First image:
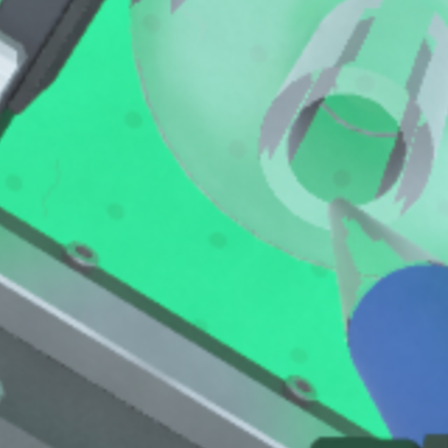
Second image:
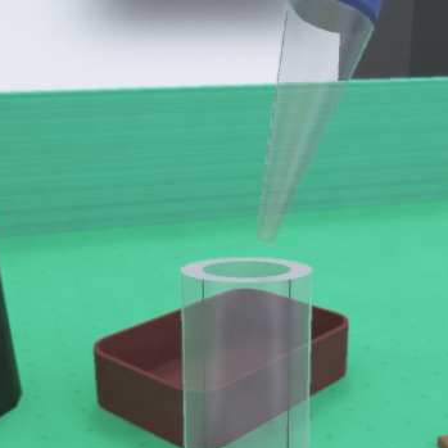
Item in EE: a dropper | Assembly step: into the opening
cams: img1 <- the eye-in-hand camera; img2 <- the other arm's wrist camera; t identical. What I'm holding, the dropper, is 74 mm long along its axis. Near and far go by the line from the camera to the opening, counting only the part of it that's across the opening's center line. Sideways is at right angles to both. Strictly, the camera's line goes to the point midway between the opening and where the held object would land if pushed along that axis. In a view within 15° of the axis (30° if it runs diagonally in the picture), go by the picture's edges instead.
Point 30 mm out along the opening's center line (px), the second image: [246, 13]

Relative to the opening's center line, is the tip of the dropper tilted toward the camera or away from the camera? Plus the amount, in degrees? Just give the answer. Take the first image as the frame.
Away, 10°

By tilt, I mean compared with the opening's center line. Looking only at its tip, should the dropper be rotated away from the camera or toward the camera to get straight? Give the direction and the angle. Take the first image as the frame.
Toward the camera, 10°
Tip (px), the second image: [264, 240]
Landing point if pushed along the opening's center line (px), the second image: [264, 274]
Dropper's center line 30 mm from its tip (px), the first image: [423, 339]
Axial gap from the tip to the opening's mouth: 4.1 mm

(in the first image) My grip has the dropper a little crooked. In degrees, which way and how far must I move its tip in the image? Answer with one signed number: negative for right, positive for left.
-18°

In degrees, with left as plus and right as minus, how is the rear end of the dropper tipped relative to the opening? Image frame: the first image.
-18°
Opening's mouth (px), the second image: [246, 269]
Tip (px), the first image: [338, 208]
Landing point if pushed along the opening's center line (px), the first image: [345, 192]
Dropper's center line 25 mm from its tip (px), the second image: [323, 37]
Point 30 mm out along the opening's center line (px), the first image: [288, 283]
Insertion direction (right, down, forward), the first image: [0.02, -0.25, 0.97]

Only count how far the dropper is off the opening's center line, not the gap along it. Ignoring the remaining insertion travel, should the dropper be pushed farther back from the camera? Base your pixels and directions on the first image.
No.

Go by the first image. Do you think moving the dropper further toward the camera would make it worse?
No
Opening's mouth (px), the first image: [346, 150]

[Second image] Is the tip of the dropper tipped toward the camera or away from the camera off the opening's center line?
Toward

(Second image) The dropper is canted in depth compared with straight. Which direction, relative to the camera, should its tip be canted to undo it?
Away from the camera
